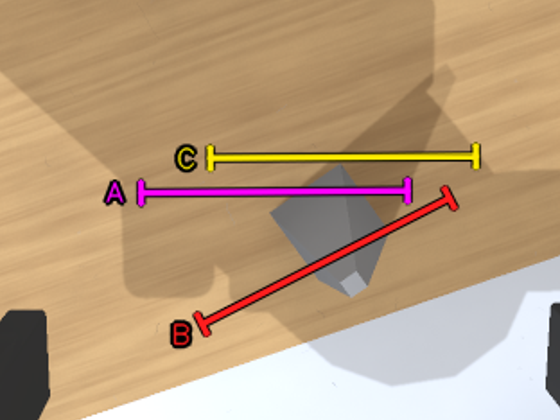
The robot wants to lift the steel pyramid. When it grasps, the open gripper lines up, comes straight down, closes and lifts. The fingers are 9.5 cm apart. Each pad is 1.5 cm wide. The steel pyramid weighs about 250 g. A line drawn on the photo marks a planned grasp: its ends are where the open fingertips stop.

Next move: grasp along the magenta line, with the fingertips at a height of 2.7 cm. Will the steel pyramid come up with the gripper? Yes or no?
No
